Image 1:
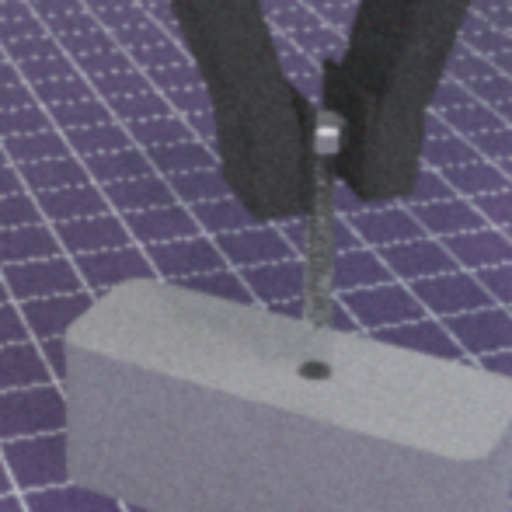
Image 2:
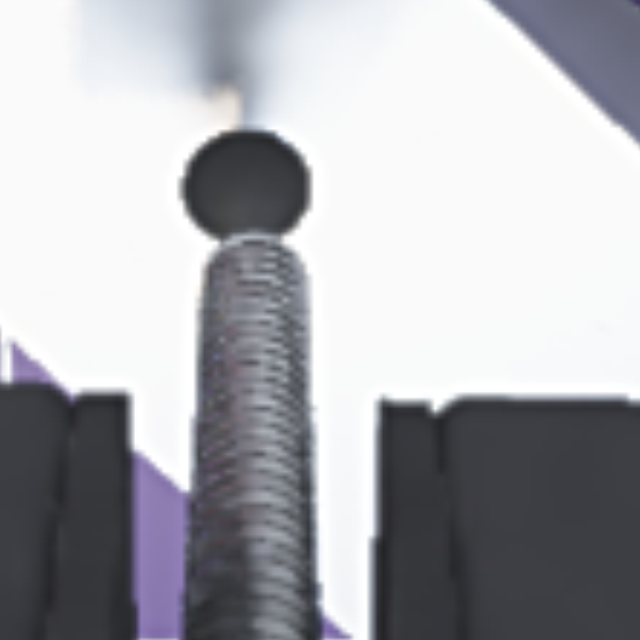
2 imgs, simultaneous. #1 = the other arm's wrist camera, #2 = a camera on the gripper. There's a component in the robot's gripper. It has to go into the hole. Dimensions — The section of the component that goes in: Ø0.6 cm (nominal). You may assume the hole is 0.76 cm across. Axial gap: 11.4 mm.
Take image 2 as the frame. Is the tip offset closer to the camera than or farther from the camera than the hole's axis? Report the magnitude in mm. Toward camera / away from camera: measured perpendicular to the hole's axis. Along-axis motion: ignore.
closer, 0.4 mm
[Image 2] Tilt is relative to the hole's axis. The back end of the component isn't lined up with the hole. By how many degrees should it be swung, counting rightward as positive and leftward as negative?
+3°
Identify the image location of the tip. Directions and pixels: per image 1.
(317, 321)
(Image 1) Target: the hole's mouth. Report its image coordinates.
(315, 370)
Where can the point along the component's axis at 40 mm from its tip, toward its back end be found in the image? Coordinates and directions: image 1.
(321, 141)
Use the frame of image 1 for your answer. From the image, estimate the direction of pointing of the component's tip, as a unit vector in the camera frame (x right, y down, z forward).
[0.03, 0.90, 0.44]
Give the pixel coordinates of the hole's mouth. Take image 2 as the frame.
(246, 188)
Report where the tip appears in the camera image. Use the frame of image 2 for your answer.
(254, 279)
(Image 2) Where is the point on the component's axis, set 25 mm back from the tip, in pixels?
(252, 556)
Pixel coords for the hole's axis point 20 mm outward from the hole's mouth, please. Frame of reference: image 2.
(262, 372)
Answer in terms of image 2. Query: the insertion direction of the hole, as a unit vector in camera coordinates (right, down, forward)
[0.04, -0.34, 0.94]
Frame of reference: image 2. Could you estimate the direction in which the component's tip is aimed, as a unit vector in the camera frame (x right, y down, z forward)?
[0.08, -0.33, 0.94]
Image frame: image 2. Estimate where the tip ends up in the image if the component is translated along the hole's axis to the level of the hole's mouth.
(246, 181)
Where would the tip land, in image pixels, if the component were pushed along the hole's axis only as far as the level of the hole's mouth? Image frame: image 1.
(314, 369)
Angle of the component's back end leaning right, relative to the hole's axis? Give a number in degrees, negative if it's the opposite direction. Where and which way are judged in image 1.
-2
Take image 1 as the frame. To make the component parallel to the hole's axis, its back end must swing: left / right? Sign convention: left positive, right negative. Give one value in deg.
-2
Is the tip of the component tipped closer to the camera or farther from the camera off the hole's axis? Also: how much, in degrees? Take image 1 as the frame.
farther, 1 deg
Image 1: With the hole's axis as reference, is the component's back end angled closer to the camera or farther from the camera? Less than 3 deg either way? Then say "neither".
neither
